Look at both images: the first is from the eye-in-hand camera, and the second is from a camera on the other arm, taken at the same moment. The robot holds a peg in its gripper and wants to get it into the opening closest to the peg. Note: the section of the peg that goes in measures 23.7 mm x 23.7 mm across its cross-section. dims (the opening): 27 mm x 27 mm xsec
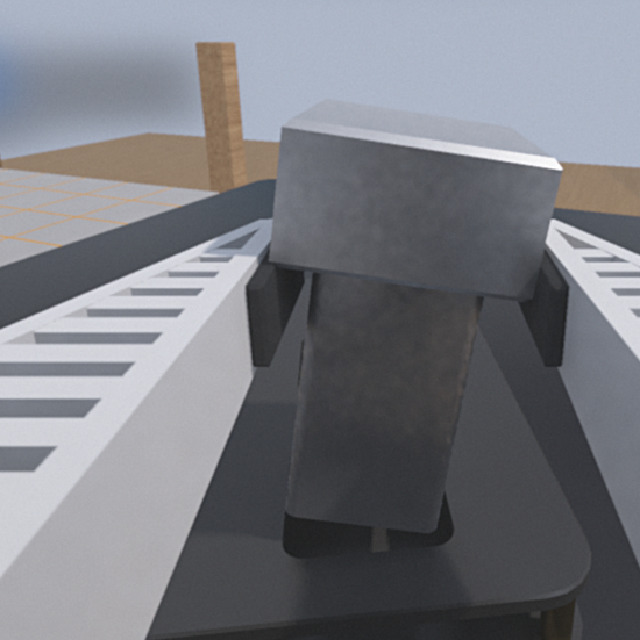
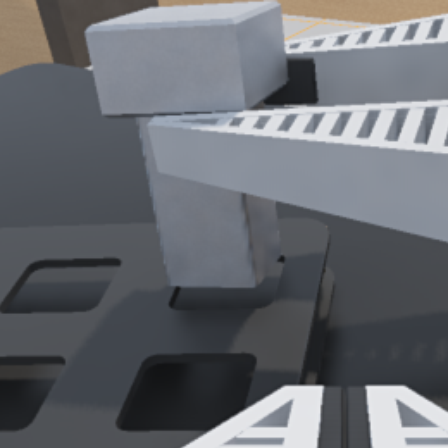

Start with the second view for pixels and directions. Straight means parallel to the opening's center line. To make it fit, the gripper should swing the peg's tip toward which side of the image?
Right

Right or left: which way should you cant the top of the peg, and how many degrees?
Left, 2 degrees

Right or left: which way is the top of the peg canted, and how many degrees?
Right, 2 degrees

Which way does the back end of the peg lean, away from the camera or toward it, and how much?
Away from the camera, 9 degrees.

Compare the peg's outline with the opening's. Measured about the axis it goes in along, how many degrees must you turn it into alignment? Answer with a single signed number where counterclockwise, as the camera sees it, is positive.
+7 degrees
